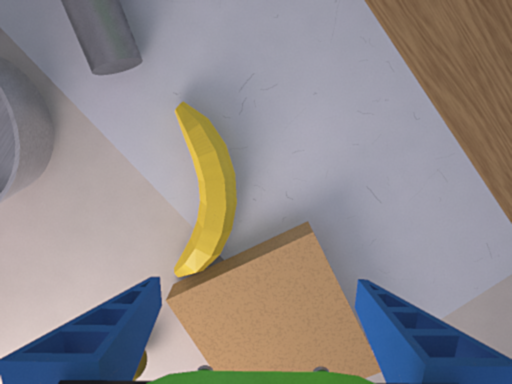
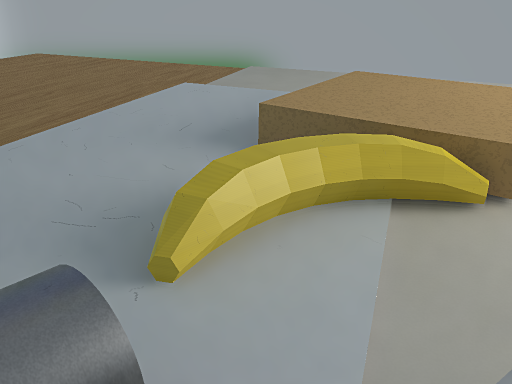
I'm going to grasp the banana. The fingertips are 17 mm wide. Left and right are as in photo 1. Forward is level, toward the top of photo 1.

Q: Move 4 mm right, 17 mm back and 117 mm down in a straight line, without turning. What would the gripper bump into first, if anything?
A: Nothing
